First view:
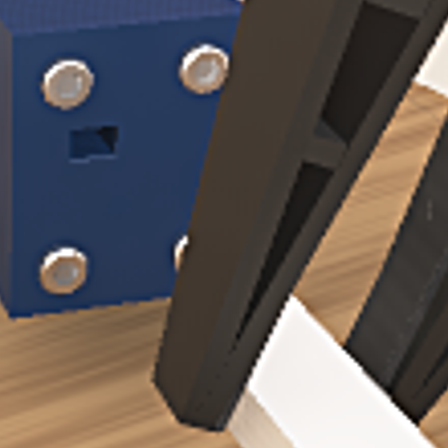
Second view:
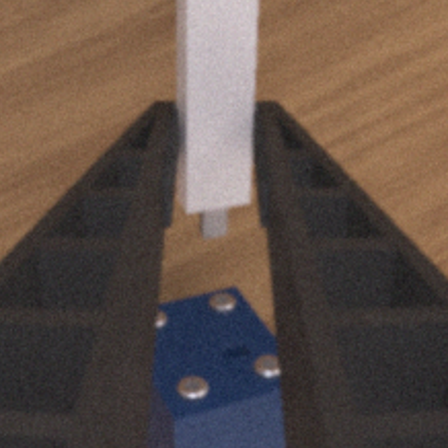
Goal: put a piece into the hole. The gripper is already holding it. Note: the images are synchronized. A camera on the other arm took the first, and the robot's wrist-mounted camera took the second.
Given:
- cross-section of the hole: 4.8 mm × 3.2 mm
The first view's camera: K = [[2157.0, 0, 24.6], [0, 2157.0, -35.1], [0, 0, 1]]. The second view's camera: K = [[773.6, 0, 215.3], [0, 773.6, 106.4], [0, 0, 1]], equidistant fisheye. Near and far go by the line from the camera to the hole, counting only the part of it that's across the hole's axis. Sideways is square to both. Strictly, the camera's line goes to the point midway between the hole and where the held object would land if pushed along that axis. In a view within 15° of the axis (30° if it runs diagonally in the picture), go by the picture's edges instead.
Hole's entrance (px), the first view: [93, 143]
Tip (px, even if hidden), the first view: [200, 288]
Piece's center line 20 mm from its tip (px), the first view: [284, 386]
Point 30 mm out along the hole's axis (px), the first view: [195, 274]
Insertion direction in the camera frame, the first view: [-0.28, -0.32, 0.90]
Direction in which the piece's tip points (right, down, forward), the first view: [-0.29, -0.29, 0.91]
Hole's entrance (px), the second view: [235, 350]
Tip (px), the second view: [212, 233]
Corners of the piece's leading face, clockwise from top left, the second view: [199, 231], [221, 227], [226, 235], [203, 239]
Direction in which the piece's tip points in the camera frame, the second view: [-0.02, 0.91, 0.42]
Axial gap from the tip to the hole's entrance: 24.5 mm
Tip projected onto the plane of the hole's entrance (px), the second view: [212, 340]
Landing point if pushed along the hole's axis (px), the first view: [117, 181]
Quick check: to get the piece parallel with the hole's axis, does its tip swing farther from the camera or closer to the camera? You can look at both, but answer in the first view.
Closer
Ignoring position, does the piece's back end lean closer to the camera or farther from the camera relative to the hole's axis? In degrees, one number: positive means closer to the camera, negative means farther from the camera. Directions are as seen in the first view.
+2
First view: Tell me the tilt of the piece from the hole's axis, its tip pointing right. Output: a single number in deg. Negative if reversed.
-1
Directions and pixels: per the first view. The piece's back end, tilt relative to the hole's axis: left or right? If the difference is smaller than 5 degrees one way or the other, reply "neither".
neither
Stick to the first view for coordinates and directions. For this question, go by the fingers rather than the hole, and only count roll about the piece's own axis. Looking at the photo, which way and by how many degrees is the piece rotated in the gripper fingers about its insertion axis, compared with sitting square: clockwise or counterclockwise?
counterclockwise, 19°
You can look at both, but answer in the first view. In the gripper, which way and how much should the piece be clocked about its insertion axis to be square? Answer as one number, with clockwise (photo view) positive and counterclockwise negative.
19°
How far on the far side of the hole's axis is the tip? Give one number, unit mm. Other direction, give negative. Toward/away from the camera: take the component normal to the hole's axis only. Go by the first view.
+5.4
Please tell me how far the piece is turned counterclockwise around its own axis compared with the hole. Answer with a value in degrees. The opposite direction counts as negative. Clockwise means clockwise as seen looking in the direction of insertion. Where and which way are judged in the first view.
-4
